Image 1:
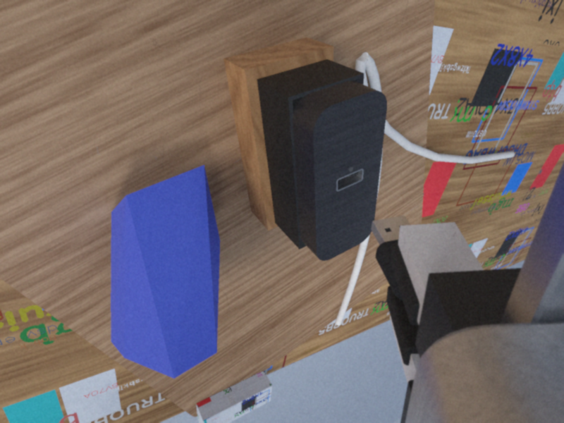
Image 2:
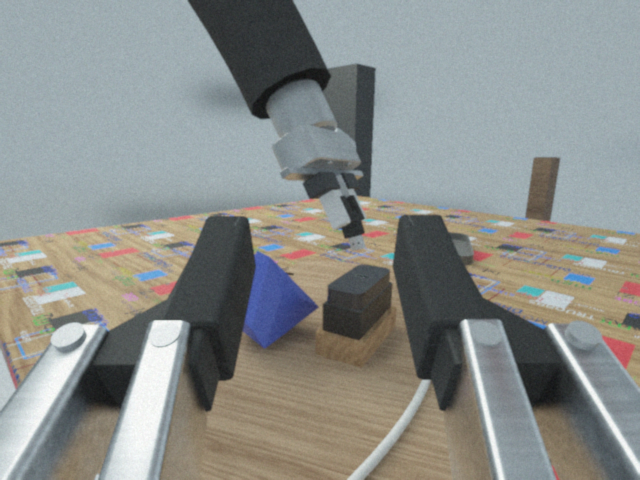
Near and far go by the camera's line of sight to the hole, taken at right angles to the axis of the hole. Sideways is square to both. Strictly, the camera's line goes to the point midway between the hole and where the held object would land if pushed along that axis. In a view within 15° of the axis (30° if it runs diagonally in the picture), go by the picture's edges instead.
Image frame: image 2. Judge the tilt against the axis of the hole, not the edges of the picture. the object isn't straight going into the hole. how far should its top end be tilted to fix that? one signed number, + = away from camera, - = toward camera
-5°
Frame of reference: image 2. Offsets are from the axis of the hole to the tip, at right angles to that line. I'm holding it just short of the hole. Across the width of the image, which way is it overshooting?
To the left.
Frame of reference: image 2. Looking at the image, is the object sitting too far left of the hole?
Yes
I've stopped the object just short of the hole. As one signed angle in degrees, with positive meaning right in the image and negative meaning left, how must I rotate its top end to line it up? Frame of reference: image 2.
19°
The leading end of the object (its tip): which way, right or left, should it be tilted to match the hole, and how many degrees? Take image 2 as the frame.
Left, 19°
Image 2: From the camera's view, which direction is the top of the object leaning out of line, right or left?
Left
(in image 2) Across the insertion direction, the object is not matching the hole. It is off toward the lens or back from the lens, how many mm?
Toward the lens, 1.4 mm.
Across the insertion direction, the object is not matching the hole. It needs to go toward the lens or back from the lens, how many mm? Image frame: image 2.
Back from the lens, 1.4 mm.
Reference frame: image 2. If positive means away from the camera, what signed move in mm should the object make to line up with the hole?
+1.4 mm
